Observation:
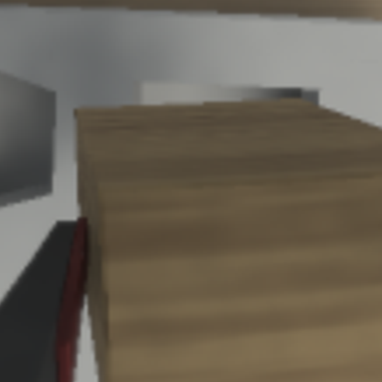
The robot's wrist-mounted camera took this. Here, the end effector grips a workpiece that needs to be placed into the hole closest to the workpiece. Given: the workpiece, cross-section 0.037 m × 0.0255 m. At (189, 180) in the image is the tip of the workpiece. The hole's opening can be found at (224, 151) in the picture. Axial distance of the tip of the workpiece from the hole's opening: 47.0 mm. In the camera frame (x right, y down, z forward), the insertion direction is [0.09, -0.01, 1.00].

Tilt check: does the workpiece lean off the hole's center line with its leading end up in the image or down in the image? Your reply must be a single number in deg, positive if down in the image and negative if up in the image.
-3
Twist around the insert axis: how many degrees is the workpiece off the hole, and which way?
4°, counterclockwise
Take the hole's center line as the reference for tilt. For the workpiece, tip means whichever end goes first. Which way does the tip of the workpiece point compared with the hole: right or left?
Left
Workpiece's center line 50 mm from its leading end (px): (254, 255)
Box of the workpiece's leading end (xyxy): [76, 100, 296, 258]
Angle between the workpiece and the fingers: 6 degrees
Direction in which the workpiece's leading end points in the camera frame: [-0.07, -0.06, 1.00]
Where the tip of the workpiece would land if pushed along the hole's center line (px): (190, 153)
